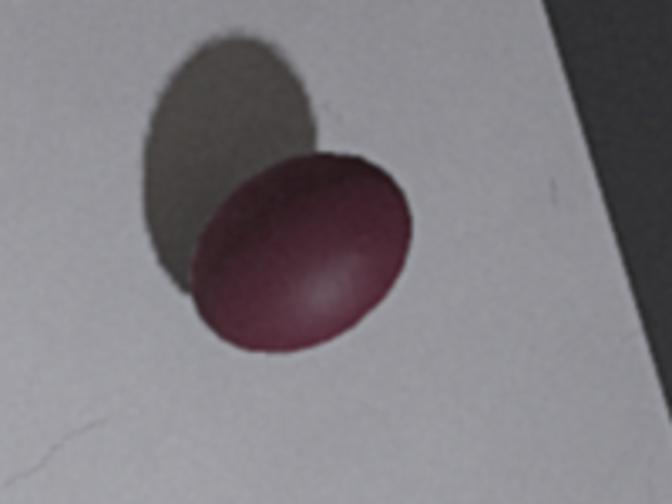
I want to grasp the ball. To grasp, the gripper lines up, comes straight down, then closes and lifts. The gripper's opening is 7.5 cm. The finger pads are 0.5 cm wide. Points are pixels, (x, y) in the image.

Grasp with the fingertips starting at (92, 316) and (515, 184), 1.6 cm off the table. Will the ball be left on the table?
No
